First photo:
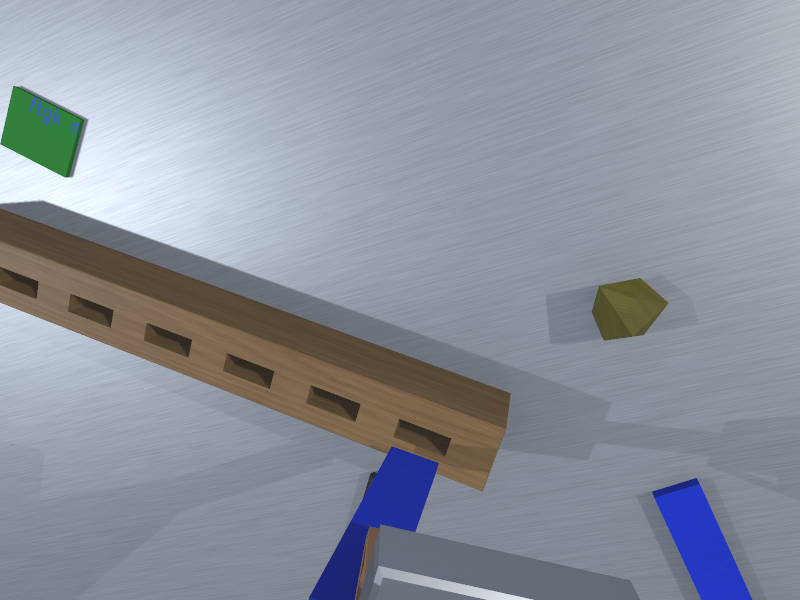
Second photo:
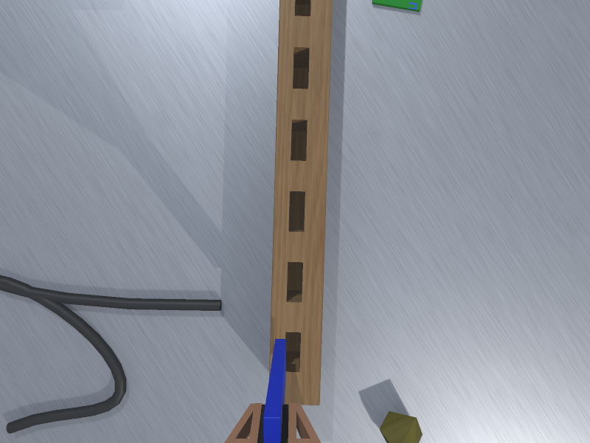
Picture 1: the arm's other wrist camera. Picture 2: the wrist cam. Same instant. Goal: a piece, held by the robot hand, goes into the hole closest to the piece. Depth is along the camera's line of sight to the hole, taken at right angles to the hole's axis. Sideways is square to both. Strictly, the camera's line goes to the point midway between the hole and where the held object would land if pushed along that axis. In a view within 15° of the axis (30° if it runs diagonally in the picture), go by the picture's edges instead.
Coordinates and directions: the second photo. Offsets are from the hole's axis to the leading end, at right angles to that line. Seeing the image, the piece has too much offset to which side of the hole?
The left
